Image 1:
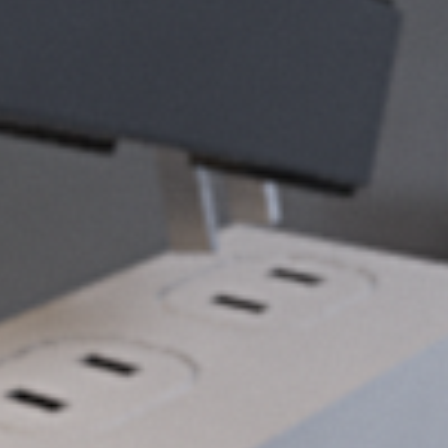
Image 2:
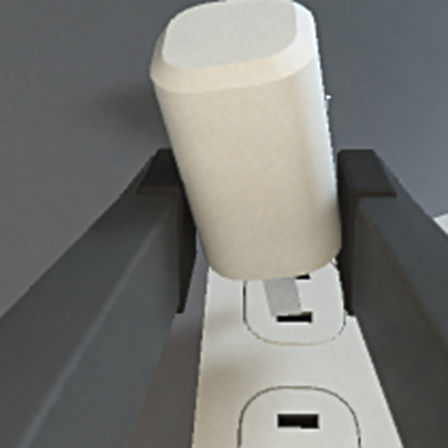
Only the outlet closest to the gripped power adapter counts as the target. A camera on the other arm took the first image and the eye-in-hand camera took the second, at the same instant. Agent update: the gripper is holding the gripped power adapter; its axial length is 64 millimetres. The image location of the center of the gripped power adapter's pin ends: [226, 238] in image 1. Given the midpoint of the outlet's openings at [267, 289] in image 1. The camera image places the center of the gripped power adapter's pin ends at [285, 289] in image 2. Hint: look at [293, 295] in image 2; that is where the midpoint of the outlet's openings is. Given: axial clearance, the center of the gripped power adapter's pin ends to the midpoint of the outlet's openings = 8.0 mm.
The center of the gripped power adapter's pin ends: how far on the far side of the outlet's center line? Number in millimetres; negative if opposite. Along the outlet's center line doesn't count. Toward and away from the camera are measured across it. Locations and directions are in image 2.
-6.0

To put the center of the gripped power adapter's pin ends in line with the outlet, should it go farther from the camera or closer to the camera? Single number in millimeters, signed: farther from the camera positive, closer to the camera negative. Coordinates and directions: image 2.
6.0

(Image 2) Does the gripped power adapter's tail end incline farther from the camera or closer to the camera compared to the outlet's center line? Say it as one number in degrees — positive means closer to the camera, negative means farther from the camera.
3

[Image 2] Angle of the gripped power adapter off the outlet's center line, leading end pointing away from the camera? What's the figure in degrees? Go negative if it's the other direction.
3

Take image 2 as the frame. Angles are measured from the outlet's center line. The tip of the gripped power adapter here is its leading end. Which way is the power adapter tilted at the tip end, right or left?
Right

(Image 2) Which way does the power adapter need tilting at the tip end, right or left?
Left
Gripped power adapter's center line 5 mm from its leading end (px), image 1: [220, 200]
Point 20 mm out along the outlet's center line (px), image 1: [267, 137]
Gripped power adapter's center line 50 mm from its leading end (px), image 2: [244, 99]
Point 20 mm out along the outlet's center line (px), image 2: [296, 228]
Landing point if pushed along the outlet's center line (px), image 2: [285, 315]
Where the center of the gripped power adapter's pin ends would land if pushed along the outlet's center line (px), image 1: [227, 299]
